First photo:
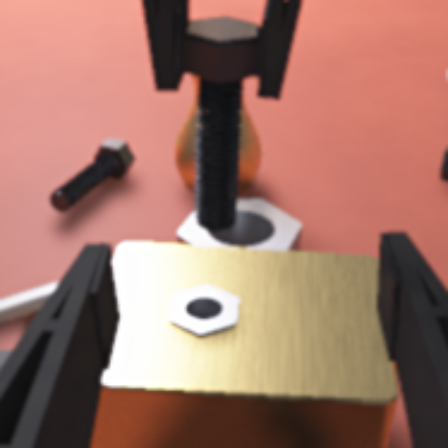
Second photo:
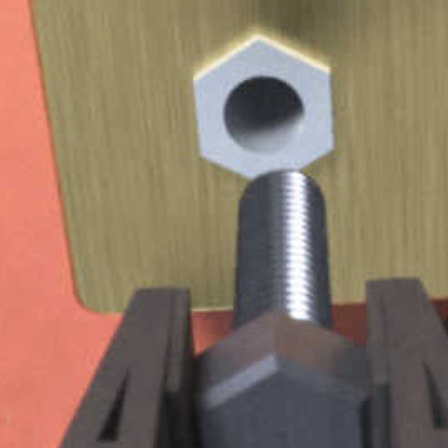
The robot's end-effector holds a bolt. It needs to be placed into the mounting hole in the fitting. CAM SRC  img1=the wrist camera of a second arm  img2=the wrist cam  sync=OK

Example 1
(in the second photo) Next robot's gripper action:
Move the bolt 2.9 mm left. Then guide it straight in.
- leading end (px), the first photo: (215, 221)
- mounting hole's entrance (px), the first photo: (203, 308)
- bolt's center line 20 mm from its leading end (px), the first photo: (218, 145)
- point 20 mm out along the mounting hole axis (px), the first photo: (203, 241)
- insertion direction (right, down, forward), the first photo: [-0.03, 0.78, 0.63]
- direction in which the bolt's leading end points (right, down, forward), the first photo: [-0.05, 0.76, 0.64]
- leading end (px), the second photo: (282, 207)
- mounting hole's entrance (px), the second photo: (264, 115)
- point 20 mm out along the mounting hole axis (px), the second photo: (258, 180)
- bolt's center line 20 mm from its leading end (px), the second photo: (282, 295)
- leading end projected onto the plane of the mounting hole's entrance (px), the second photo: (287, 119)
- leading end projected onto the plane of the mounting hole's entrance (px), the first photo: (214, 310)
